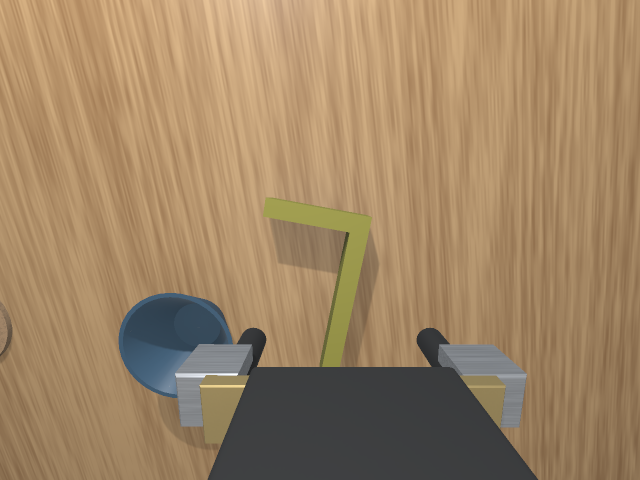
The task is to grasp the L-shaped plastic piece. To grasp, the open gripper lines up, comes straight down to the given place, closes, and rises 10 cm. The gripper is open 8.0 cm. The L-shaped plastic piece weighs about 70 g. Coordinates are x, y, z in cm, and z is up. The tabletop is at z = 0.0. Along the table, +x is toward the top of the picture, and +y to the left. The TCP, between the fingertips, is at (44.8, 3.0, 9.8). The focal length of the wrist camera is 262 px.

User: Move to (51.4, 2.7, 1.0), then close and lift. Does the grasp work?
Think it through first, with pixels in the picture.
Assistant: Open fingertips: (289, 207) and (386, 206)
Their height above the table: 1.0 cm
Way in: a finger hits the L-shaped plastic piece at (279, 214).
Answer: No.
